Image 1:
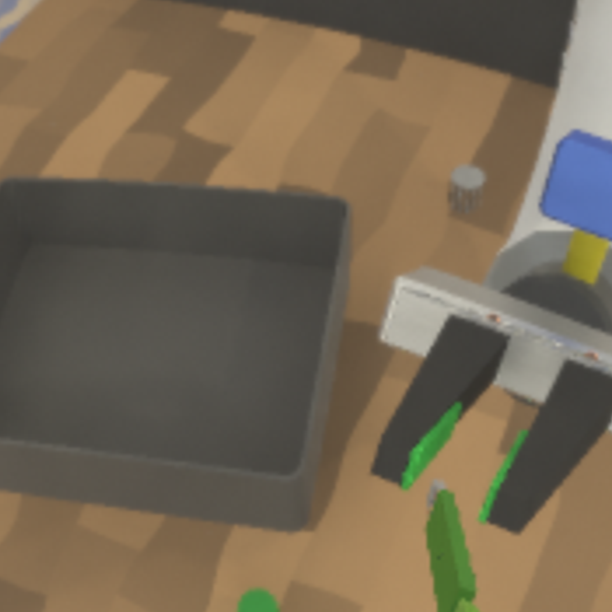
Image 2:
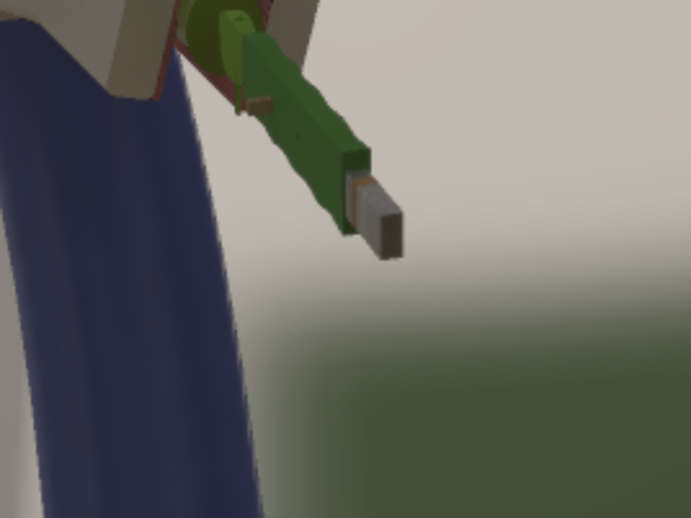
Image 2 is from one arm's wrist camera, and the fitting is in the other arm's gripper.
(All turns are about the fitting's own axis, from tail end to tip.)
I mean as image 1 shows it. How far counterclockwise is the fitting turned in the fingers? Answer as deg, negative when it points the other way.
-15.7

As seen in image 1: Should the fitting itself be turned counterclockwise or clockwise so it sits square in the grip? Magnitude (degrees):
15.7° counterclockwise

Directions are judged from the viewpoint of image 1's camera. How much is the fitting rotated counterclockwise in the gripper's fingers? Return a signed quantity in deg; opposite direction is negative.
-15.7

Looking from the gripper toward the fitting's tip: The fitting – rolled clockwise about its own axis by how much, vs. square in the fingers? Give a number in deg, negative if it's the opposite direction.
15.7
